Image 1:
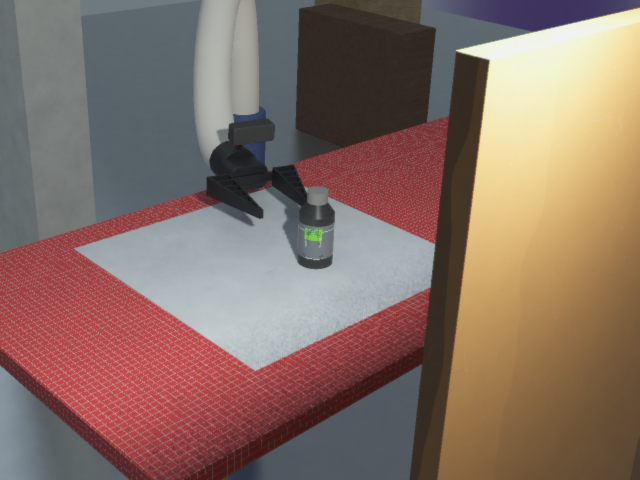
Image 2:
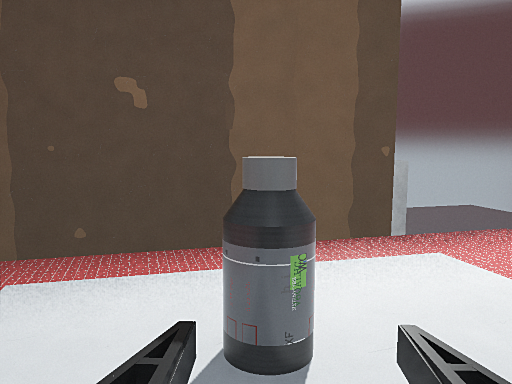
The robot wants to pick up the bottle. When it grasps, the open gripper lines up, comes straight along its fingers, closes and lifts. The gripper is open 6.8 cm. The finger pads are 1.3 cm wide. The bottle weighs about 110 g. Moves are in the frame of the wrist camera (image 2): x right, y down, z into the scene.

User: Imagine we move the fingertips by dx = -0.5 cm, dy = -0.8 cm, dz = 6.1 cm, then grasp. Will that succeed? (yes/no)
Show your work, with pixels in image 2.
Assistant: Open fingertips: [204, 277] and [343, 279]
Their height above the table: 4.6 cm
Way in: clear.
The fingers overlap it by 0.8 cm from their tips.
They meet a corner or a slope.
That's too steep for friction to hold.
Answer: no

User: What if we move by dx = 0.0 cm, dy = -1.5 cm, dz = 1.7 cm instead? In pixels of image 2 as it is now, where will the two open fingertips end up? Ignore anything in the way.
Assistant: [202, 285] and [381, 288]

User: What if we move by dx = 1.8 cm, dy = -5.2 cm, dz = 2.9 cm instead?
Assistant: [251, 188] and [417, 190]

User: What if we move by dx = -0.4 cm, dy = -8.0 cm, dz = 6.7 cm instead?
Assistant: [207, 134] and [342, 135]

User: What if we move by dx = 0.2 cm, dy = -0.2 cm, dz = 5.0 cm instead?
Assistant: [215, 295] and [362, 297]
